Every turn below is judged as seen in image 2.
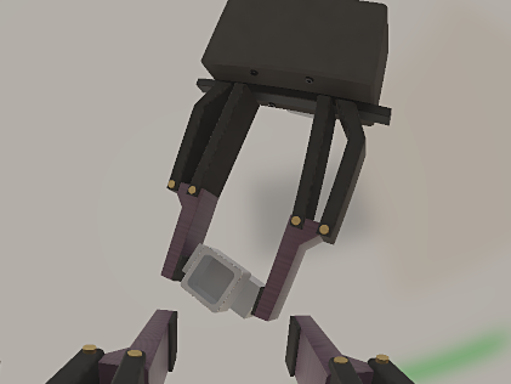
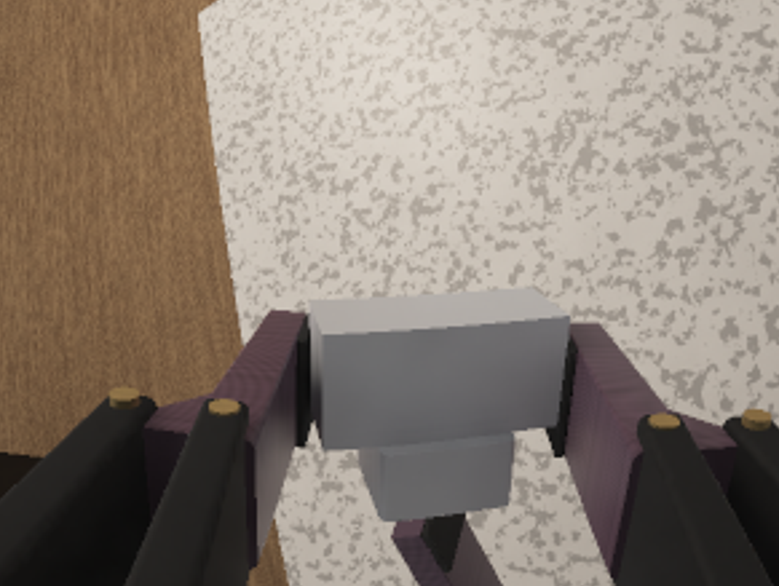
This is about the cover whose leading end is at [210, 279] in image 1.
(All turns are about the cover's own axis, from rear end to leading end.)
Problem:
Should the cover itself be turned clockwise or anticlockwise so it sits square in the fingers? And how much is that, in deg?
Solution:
clockwise, 14°
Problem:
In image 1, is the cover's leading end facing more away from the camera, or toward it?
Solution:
toward
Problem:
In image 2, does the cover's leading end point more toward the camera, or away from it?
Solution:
away
